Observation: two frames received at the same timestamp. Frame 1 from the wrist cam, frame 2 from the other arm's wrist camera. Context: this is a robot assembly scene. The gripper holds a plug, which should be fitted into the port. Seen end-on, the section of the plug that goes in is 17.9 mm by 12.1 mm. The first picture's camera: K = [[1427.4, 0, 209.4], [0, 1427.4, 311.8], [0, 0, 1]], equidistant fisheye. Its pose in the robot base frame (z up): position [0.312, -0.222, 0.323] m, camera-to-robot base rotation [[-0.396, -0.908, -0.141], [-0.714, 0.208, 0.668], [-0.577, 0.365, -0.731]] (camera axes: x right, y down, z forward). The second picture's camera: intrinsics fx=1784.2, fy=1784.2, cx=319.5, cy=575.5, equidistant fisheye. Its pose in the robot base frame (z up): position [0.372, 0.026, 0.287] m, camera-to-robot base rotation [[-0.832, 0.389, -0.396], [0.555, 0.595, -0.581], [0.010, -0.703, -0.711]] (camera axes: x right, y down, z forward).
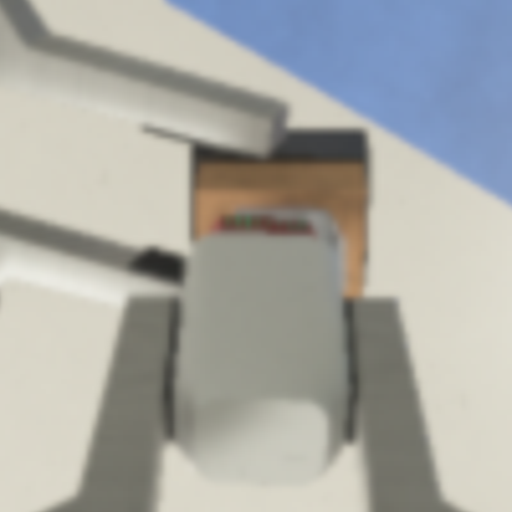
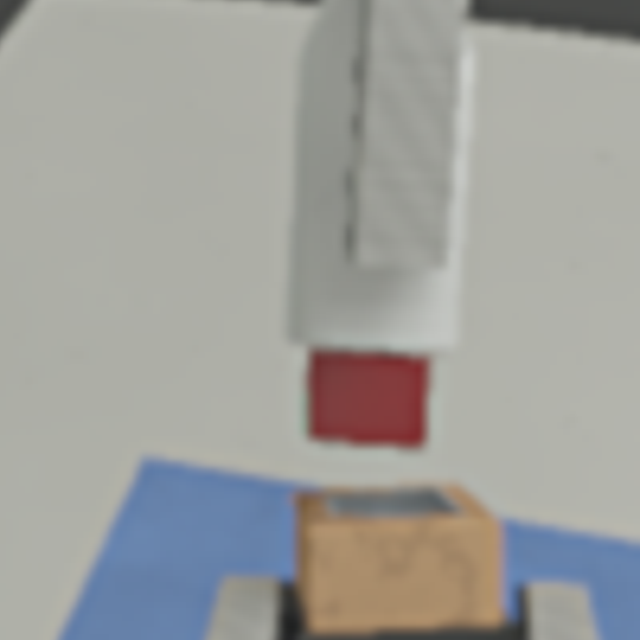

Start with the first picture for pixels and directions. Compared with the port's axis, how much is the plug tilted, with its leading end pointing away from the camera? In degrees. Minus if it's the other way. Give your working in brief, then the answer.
If it were straight, the plug would be seen about 24° from end-on
It's seen about 29° from end-on
Its tail end leans 29 - 24 = 5° away from the camera, so its leading end points toward the camera
Answer: -5

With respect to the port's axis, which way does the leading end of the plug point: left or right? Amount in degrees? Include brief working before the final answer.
Leading end at (262, 251)
30 mm back along its center line: (261, 366)
If it were straight, that would be at (264, 348)
The difference has a component of 3.4 px left
At about 7.8 px/mm, that's 3.4 / 7.8 = 0.4 mm
Its tail end leans asin(0.4 / 30) = 1° that way, so its leading end points right
Answer: right, 1 degree

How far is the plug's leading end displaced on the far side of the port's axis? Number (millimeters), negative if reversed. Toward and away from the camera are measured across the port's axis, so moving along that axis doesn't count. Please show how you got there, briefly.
The first picture: leading end at (262, 251), port at (281, 250)
The second picture: leading end at (361, 436), port at (390, 502)
Let g be the gap along the axis, d the offset away from the first picture's camera, and s the offset to the right in the first picture
s ≈ -2.8 mm
In the first picture it looks 0.0 mm out along the axis: 0.41 g + 0.91 d + 0.01 s = 0.0
In the second picture it looks 7.1 mm out along the axis: 0.99 g + 0.03 d + 0.16 s = 7.1
Solving: g = 7.7 mm, d = -3.5 mm
Answer: -3.5

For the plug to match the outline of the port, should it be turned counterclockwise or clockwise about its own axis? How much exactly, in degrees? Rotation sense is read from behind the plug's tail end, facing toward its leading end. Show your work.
Across its leading end, its midline runs from (201, 248) to (323, 254)
Matched to the port, that would run from (201, 250) to (323, 252)
So it's rolled about 2° clockwise
Answer: counterclockwise, 2 degrees
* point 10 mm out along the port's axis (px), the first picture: (282, 278)
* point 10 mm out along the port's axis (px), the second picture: (388, 410)
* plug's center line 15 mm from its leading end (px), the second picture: (369, 295)
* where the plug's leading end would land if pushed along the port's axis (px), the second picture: (363, 508)
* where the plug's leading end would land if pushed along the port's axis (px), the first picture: (262, 230)

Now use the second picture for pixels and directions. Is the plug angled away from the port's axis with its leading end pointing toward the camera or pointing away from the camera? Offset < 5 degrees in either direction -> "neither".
neither

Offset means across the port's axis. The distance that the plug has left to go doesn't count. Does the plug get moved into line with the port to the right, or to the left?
right

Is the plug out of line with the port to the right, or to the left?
left
